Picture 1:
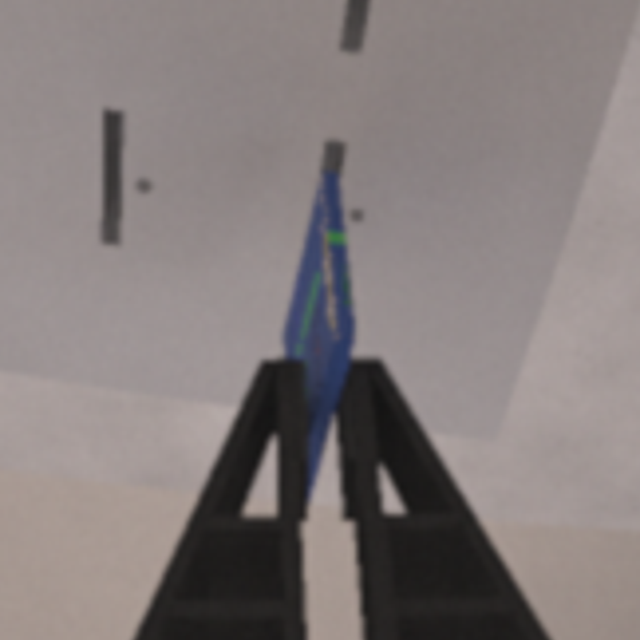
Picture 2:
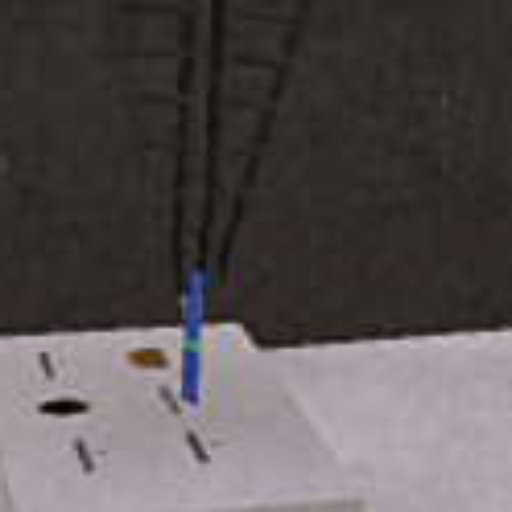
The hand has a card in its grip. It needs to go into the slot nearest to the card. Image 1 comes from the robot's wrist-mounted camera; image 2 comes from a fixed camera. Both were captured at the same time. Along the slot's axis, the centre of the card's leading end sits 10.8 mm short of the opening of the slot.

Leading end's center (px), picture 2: (188, 401)

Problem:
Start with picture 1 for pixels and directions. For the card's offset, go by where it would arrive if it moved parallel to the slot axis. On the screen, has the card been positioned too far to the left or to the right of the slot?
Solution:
It has been positioned too far to the left.

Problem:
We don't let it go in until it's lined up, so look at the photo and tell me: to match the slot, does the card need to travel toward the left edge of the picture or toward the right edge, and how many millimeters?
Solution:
Toward the right edge, 1 mm
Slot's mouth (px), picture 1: (324, 210)
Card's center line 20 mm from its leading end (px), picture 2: (192, 320)

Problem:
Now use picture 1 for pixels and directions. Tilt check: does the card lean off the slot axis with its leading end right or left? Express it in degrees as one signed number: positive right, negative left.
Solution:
-6

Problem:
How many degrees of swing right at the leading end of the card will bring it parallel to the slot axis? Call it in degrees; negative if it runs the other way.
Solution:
6
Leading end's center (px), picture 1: (310, 254)

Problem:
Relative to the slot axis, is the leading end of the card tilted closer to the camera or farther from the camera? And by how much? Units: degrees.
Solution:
14° farther

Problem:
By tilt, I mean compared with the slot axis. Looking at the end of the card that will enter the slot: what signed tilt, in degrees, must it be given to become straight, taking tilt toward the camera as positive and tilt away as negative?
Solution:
14°
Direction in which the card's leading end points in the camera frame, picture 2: [-0.04, 1.00, -0.01]

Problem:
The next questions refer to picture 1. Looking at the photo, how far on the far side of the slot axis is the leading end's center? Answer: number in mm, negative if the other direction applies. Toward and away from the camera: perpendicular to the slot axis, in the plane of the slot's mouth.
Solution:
-3

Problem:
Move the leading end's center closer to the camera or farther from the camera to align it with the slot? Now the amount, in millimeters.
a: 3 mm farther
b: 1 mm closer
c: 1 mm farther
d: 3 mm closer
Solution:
a
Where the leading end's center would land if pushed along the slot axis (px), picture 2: (189, 443)

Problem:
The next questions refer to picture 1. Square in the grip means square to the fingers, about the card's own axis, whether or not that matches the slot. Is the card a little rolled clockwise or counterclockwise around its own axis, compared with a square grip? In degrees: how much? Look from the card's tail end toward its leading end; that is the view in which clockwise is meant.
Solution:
10° clockwise
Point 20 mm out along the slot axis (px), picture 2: (195, 369)
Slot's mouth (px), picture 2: (196, 447)

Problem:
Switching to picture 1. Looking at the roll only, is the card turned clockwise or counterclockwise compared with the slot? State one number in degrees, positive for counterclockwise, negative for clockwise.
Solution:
-5

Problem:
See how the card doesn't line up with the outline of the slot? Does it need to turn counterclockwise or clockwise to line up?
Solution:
counterclockwise
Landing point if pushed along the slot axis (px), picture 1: (317, 192)
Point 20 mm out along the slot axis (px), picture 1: (311, 329)
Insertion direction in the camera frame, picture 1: [0.12, -0.68, 0.72]
